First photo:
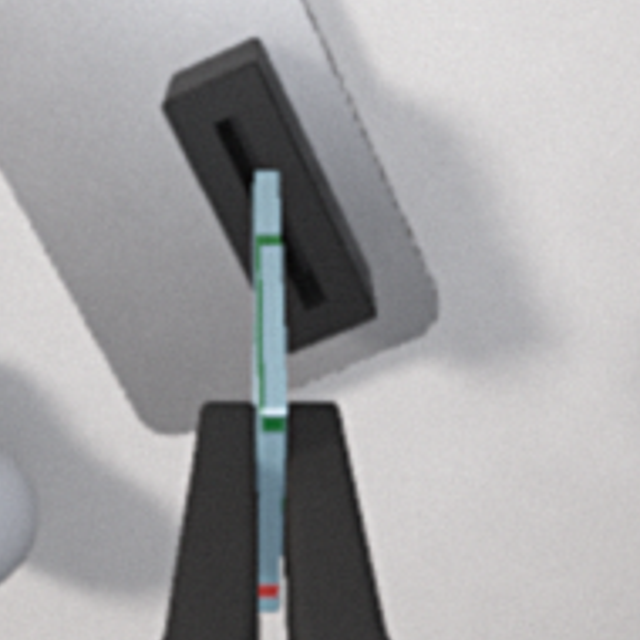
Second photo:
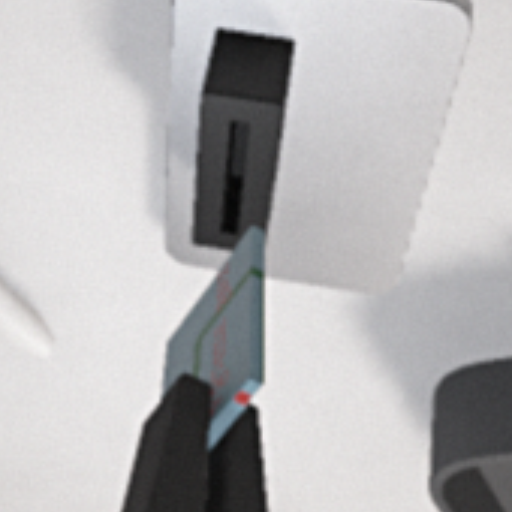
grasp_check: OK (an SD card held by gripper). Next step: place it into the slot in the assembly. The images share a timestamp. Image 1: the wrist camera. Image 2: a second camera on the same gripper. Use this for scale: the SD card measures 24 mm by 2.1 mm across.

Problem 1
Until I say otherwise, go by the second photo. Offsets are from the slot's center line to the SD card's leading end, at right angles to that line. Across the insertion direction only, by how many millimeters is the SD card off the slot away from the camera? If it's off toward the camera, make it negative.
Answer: +1 mm

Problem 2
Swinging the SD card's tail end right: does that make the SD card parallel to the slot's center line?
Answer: No

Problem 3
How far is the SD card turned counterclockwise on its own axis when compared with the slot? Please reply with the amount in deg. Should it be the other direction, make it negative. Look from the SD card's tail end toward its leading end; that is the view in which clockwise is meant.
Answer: -26

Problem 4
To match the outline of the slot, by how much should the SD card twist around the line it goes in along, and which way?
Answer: Anticlockwise, 26°.

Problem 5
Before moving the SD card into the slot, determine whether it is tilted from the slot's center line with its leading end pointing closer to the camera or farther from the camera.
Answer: Farther

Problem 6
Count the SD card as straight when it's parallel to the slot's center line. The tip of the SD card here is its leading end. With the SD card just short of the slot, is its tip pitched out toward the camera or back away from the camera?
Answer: Back away from the camera

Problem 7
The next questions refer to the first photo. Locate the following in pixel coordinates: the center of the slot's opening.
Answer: [271, 214]

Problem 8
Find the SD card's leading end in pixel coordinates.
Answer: [264, 271]

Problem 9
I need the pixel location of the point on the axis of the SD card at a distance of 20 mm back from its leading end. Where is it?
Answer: [267, 413]

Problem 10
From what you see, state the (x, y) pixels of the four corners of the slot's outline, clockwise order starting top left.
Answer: [212, 124], [236, 113], [328, 301], [305, 311]

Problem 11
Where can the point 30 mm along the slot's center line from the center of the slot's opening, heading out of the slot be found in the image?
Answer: [268, 321]

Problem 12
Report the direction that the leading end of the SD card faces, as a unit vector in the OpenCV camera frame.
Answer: [-0.02, -0.60, 0.80]

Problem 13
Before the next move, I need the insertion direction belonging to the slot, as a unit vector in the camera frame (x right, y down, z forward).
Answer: [0.01, -0.34, 0.94]

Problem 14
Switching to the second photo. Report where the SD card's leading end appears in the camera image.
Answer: [213, 288]

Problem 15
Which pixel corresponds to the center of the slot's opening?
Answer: [234, 180]

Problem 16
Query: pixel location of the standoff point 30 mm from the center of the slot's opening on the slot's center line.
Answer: [202, 340]

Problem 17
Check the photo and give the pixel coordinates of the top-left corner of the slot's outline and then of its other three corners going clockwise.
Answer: [230, 119], [250, 122], [238, 235], [219, 232]

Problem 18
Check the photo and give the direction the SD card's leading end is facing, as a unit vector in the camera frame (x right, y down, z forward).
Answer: [0.02, -0.62, 0.79]

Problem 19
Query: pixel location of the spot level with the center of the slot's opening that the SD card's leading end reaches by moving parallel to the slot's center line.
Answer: [233, 185]

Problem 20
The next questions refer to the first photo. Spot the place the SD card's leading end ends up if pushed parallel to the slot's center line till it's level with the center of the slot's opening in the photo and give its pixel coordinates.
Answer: [267, 206]
